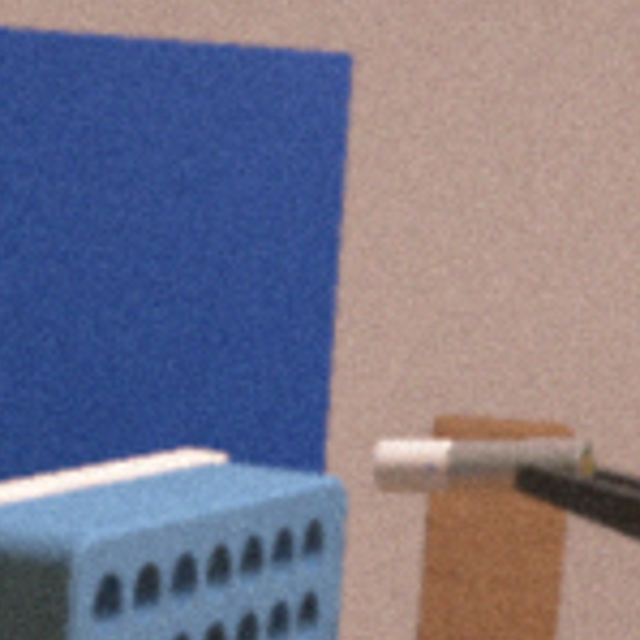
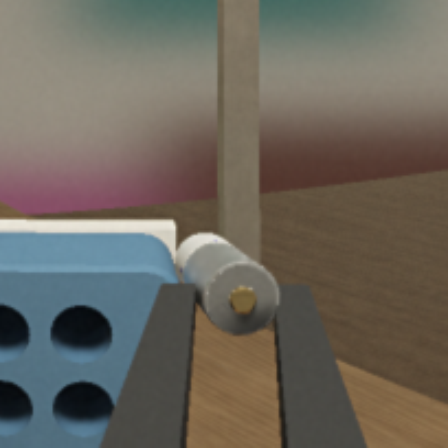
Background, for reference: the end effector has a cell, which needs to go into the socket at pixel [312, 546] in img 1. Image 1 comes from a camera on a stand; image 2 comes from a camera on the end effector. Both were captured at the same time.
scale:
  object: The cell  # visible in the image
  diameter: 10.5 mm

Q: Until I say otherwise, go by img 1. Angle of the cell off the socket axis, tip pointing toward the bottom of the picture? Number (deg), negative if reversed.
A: 7
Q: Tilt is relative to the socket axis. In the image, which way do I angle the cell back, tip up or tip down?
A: Tip up
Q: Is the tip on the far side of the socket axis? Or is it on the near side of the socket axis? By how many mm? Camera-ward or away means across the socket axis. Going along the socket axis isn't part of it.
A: 19 mm to the far side
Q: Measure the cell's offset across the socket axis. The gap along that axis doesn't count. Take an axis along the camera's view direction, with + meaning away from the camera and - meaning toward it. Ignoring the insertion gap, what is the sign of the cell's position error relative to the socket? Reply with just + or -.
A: +
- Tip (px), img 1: (381, 467)
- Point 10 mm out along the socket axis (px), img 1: (358, 552)
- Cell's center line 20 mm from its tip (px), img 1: (473, 466)
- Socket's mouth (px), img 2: (81, 334)
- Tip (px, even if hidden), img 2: (204, 262)
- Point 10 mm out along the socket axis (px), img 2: (80, 351)
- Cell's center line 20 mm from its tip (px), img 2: (219, 277)
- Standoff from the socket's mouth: 5 mm
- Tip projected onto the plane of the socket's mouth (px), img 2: (202, 256)
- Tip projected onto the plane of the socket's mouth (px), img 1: (359, 464)
